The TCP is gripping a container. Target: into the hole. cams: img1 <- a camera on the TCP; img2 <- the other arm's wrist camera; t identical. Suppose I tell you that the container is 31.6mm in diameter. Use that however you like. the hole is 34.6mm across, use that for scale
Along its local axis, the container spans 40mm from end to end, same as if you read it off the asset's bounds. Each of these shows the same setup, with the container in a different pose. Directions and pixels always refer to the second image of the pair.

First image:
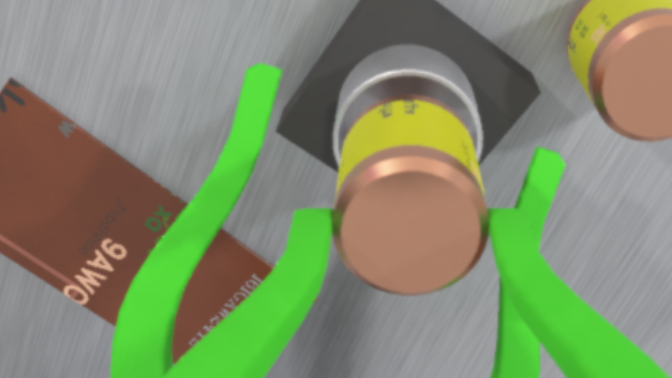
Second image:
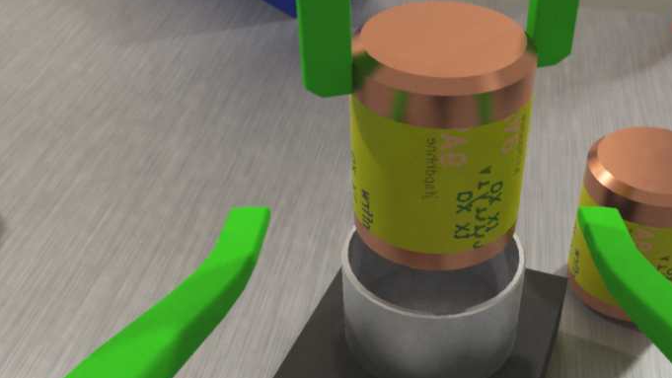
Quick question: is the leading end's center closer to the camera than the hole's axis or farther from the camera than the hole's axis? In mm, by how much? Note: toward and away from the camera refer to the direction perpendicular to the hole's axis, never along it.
0 mm
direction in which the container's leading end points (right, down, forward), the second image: [-0.02, 0.77, 0.64]

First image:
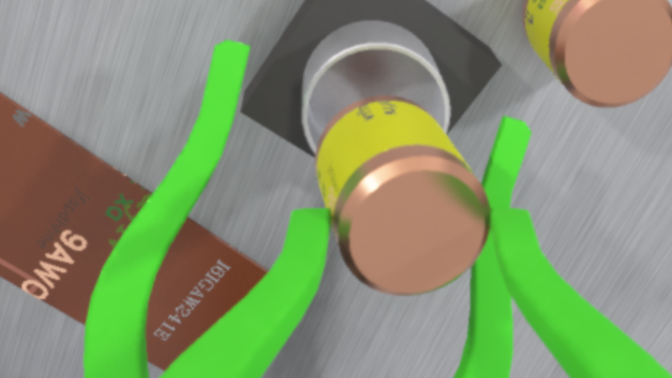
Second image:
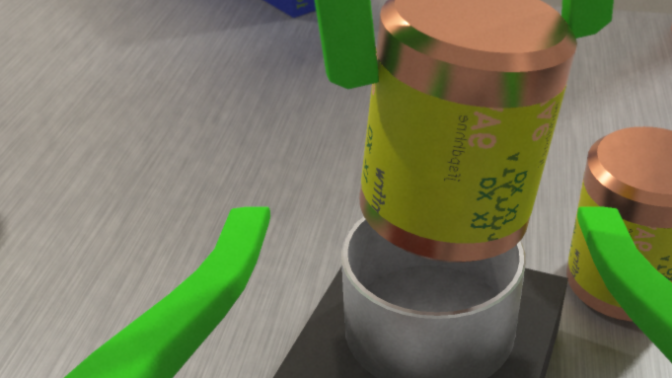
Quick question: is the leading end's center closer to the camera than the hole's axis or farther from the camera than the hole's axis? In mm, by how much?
closer, 5 mm
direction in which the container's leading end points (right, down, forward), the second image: [-0.13, 0.78, 0.61]

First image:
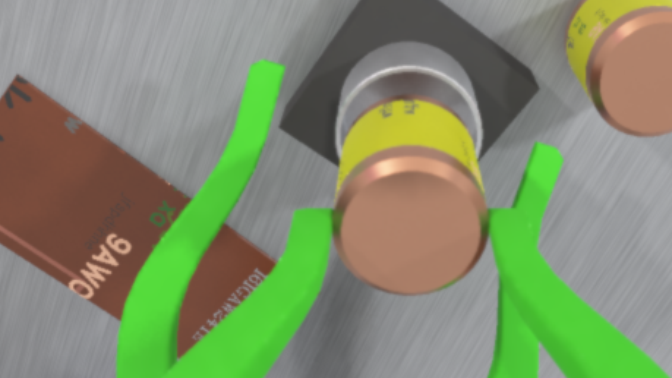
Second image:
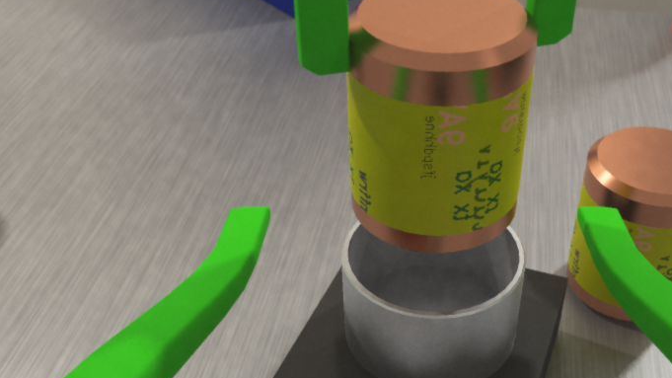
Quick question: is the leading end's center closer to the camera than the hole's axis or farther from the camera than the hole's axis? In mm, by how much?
0 mm
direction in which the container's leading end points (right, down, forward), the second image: [-0.02, 0.77, 0.64]

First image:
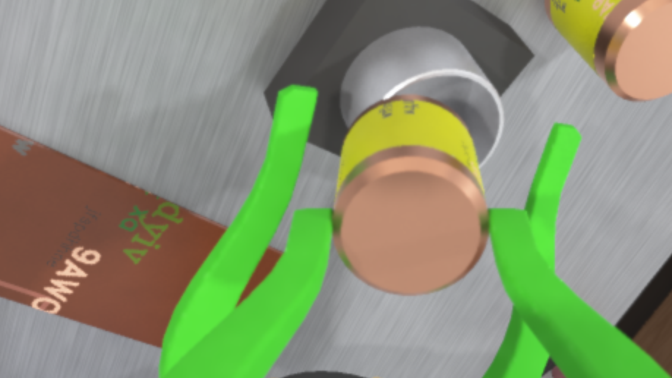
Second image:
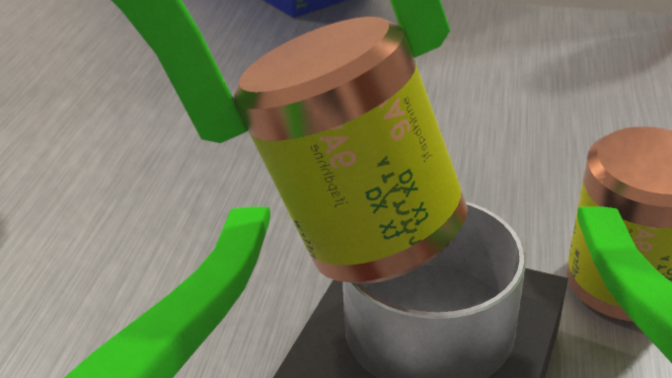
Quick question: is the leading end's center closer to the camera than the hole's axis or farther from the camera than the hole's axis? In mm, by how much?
closer, 3 mm
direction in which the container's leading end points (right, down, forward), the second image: [0.33, 0.80, 0.50]

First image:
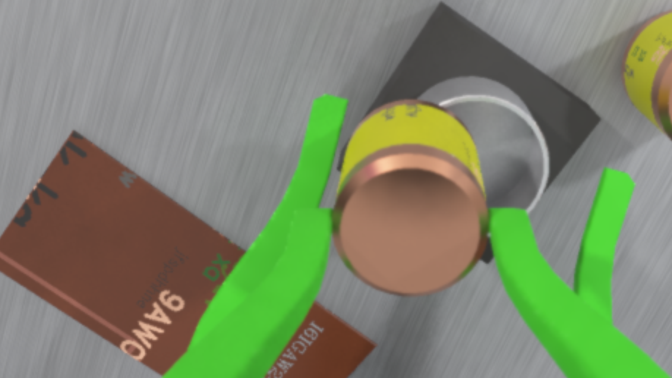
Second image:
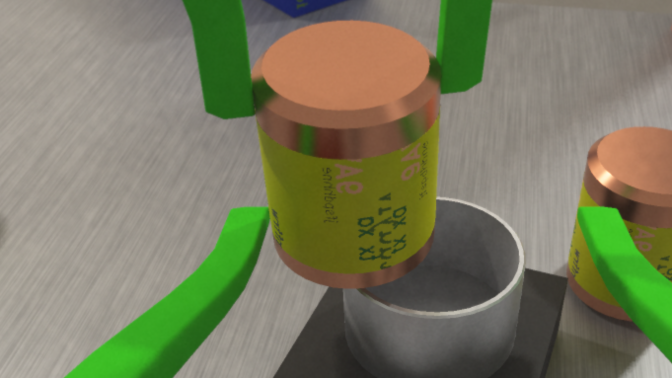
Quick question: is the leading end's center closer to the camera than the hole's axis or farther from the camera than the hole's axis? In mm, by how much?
0 mm
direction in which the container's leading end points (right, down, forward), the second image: [-0.01, 0.73, 0.69]
